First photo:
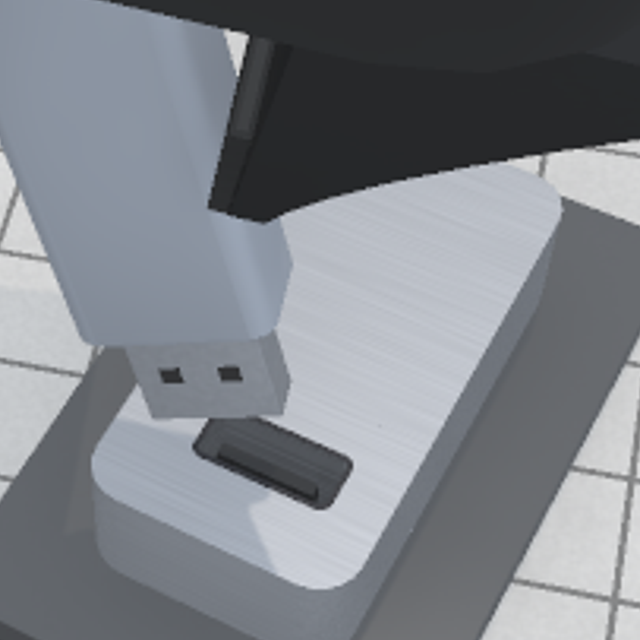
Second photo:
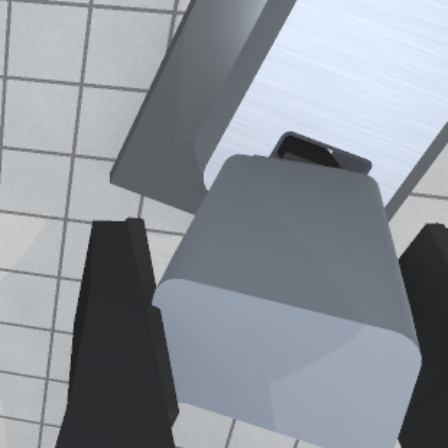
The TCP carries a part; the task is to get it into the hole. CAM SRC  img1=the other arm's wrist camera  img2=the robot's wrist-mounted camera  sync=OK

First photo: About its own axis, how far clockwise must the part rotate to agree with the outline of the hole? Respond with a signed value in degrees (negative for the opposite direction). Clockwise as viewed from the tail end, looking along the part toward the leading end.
17
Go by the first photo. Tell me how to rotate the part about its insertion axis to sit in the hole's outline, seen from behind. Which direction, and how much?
Clockwise, 17 degrees
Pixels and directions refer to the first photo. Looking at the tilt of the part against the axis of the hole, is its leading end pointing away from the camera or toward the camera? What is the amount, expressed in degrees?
toward, 10 degrees
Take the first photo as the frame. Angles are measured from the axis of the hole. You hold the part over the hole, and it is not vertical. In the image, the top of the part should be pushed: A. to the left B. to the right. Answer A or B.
B
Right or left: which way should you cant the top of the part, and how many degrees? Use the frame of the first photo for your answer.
Right, 15 degrees
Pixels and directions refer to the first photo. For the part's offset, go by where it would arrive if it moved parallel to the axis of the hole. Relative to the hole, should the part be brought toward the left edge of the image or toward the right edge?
It should be brought toward the right edge.
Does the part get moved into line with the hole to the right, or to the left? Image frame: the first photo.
right
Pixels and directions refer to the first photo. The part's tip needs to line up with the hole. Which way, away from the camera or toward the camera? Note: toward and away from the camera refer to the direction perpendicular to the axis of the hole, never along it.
toward
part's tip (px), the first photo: [221, 400]
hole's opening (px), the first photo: [272, 456]
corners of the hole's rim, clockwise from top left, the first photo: [223, 407], [349, 463], [323, 507], [196, 449]
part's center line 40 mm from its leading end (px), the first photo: [91, 33]
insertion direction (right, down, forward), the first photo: [0.07, 0.53, 0.85]
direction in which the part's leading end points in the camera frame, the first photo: [0.31, 0.65, 0.69]
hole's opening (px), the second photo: [318, 164]
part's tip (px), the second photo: [295, 176]
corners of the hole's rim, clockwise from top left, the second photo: [287, 133], [369, 164], [349, 193], [269, 163]
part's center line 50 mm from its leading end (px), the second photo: [269, 354]
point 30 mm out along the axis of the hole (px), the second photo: [396, 276]
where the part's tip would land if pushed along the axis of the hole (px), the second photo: [284, 157]
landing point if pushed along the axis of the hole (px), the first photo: [220, 442]
